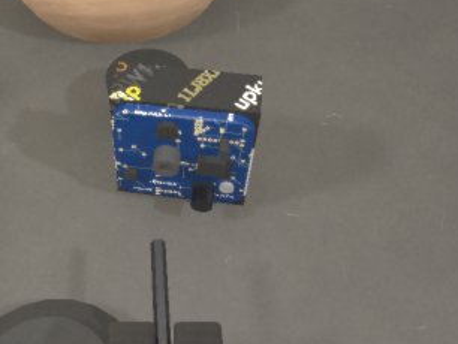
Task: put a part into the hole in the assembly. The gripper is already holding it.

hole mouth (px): [165, 168]
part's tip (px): [157, 241]
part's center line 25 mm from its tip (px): [161, 325]
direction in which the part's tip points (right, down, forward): [-0.05, -0.74, 0.67]
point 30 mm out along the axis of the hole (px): [151, 250]
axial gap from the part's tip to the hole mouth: 27 mm
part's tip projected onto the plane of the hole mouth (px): [169, 168]
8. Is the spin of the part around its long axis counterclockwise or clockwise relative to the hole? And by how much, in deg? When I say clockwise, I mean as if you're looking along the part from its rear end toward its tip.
Can't tell exactly from this view: somewhere between 5° clockwise and 39° counterclockwise. A closer look or another angle would help.
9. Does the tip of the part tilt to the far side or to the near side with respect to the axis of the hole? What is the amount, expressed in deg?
0°
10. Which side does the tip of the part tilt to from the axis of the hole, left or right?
left
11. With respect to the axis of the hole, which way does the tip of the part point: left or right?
left
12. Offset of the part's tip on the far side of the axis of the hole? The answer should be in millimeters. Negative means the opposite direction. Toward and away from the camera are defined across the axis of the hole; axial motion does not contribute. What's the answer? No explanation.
0
